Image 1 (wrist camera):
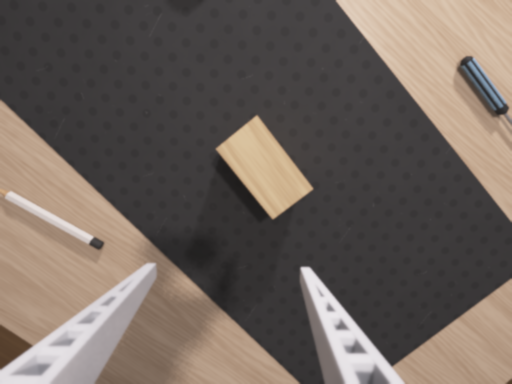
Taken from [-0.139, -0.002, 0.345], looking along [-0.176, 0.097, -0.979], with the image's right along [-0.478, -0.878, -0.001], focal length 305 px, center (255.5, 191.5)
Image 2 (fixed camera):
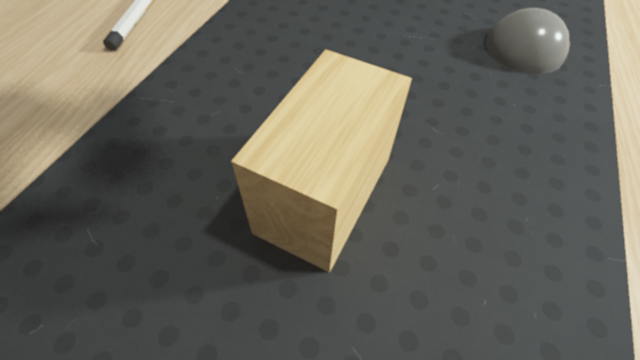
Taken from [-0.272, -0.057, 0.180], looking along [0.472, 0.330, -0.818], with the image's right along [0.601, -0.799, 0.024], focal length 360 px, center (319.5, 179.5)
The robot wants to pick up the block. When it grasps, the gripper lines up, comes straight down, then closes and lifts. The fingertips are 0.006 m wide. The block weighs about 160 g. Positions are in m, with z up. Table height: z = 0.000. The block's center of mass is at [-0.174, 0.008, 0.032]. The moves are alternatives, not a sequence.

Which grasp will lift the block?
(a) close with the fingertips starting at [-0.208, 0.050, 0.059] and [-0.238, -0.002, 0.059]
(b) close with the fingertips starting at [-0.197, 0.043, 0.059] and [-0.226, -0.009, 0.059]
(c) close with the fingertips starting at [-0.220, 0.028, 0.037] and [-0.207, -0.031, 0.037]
(c)

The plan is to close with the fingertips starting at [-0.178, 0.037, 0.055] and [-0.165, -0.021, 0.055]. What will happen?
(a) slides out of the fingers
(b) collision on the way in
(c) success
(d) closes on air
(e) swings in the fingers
c

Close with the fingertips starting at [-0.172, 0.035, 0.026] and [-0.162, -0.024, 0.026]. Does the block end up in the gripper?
Yes.

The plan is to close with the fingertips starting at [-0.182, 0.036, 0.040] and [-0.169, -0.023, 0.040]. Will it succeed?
Yes

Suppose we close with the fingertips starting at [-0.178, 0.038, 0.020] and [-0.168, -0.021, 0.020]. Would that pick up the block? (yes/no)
yes

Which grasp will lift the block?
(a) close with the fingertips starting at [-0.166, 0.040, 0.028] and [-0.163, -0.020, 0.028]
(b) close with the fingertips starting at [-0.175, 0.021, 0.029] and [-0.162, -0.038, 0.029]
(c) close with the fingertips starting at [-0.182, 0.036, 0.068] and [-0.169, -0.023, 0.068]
(a)
